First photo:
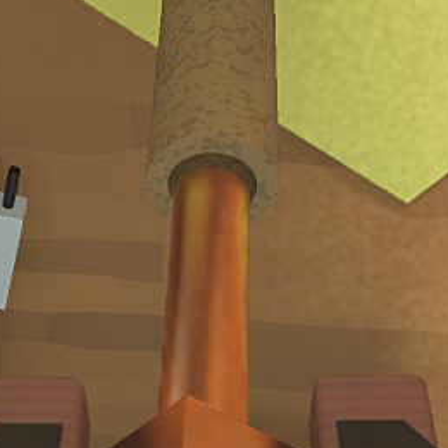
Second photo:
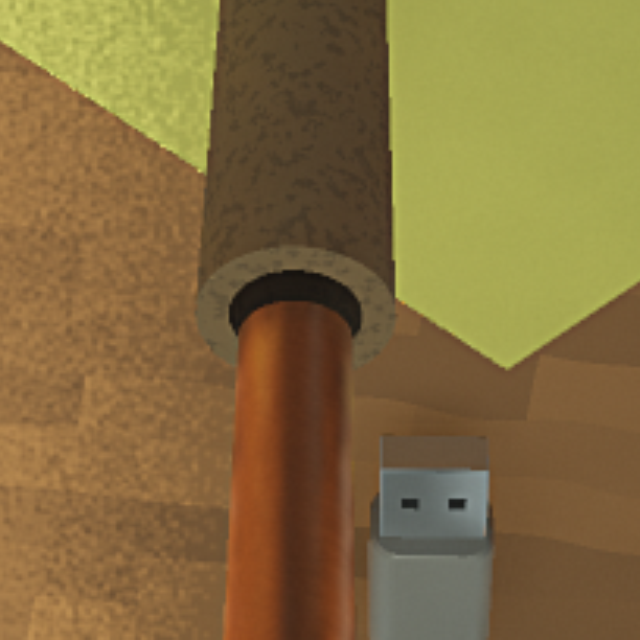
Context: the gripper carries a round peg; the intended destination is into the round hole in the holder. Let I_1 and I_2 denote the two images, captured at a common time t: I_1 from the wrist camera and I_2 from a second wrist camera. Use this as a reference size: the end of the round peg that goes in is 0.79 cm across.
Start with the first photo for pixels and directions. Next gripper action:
It's lined up and straight, so guide it straight in.
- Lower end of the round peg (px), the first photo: (211, 196)
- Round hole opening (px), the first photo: (212, 185)
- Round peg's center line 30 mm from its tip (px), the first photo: (201, 446)
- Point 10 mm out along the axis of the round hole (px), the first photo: (210, 257)
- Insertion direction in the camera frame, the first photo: [0.03, -0.75, 0.66]
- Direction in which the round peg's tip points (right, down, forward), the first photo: [0.04, -0.75, 0.66]
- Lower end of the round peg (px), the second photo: (295, 338)
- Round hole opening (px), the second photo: (295, 315)
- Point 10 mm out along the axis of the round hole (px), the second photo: (292, 447)
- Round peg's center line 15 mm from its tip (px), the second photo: (291, 549)
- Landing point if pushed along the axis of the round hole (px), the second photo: (295, 317)
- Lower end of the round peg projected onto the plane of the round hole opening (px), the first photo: (212, 184)
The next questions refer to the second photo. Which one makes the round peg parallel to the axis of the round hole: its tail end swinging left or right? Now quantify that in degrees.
0 degrees
